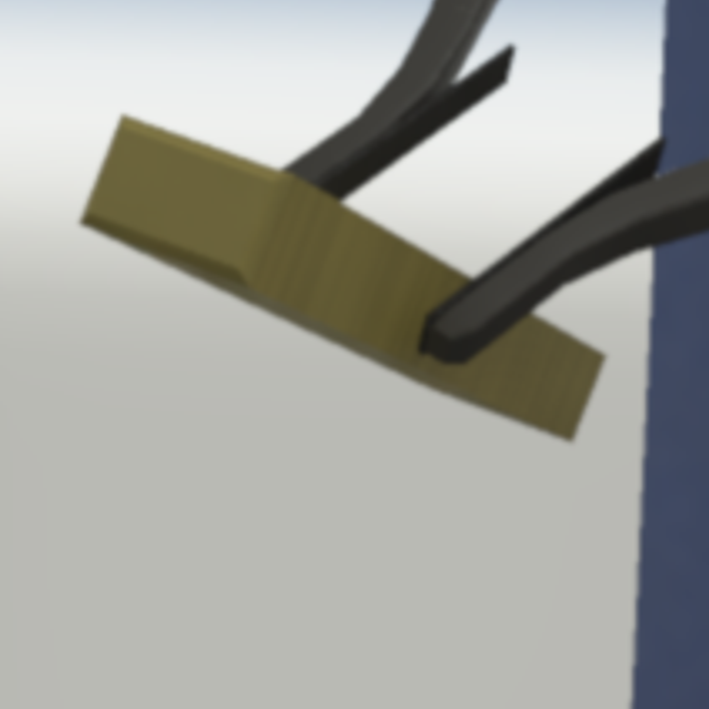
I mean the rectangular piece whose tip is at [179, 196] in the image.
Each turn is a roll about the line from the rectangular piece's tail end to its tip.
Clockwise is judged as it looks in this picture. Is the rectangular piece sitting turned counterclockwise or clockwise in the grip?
Counterclockwise
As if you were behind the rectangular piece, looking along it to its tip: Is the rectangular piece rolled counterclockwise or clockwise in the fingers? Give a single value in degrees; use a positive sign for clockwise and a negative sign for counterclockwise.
12
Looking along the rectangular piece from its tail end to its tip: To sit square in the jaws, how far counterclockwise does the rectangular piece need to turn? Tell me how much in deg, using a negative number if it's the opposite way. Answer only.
12
